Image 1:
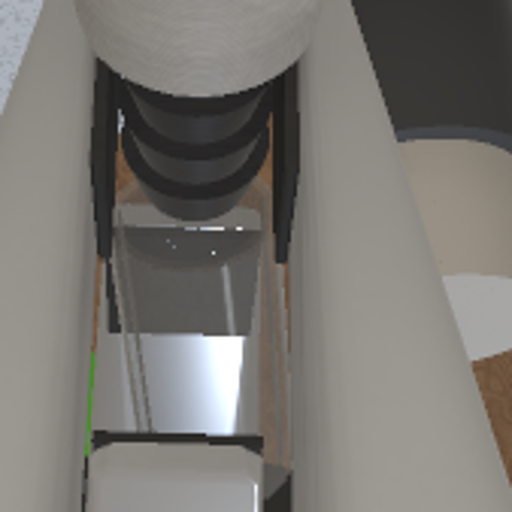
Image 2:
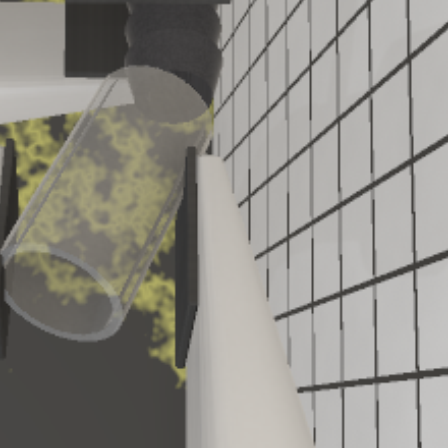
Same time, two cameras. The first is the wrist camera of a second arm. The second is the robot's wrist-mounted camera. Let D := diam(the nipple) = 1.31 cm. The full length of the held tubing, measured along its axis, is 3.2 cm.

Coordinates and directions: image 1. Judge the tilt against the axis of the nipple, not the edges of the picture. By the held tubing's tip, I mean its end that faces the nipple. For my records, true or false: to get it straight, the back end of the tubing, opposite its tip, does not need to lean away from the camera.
False
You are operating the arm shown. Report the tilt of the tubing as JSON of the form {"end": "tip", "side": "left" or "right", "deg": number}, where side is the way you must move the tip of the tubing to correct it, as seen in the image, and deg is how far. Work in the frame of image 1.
{"end": "tip", "side": "right", "deg": 6}
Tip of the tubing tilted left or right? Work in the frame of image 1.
Left
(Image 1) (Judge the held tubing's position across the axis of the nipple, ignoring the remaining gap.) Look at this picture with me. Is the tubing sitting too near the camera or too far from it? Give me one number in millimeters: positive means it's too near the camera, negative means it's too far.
+2.4 mm
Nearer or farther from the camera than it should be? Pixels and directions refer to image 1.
nearer
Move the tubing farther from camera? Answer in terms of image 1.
Yes
